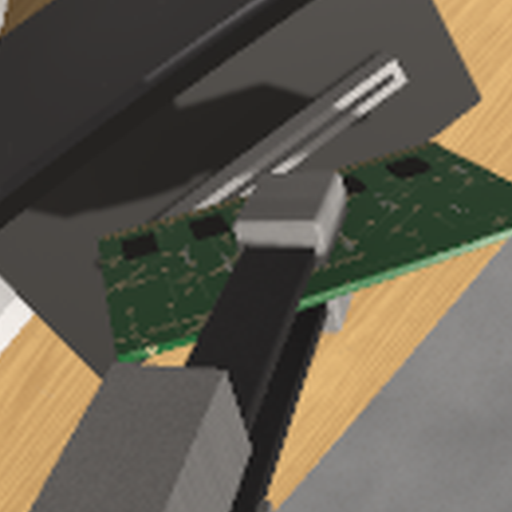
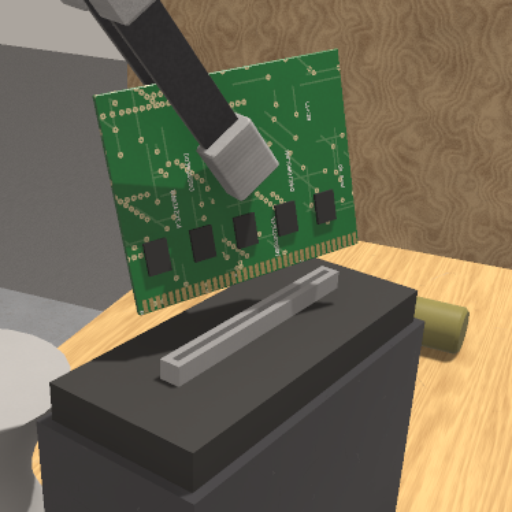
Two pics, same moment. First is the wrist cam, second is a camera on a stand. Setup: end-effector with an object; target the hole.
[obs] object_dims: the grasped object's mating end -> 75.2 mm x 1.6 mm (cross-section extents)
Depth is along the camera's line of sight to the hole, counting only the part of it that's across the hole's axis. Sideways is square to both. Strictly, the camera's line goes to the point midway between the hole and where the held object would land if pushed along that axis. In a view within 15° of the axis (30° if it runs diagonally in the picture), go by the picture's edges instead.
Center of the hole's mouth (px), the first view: (259, 176)
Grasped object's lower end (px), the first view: (270, 191)
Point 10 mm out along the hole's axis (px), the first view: (274, 195)
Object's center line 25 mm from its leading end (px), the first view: (299, 226)
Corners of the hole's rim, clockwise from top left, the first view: (125, 272), (387, 75), (391, 82), (130, 278)
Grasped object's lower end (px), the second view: (255, 276)
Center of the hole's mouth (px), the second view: (259, 310)
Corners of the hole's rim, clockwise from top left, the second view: (174, 356), (322, 270), (327, 272), (180, 359)
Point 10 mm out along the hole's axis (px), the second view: (260, 279)
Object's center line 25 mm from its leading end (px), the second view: (242, 192)
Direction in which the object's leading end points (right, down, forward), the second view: [0.14, 0.92, 0.36]
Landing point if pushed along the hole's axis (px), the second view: (253, 309)
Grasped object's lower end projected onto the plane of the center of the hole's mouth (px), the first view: (253, 171)

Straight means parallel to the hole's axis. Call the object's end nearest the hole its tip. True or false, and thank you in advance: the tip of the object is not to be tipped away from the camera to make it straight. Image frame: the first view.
True

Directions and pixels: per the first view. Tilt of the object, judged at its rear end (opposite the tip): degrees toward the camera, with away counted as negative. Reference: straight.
13°

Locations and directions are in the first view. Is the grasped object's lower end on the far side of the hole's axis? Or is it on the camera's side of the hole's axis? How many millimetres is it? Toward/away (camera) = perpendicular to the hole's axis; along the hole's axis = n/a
1.7 mm to the camera's side

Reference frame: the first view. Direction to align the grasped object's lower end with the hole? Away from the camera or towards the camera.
Away

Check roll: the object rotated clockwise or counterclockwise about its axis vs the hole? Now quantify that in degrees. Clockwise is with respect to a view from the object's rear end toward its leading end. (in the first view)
21° clockwise

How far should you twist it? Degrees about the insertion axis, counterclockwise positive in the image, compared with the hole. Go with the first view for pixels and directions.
+21

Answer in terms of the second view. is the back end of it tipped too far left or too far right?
left

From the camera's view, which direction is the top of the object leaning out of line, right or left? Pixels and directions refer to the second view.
Left
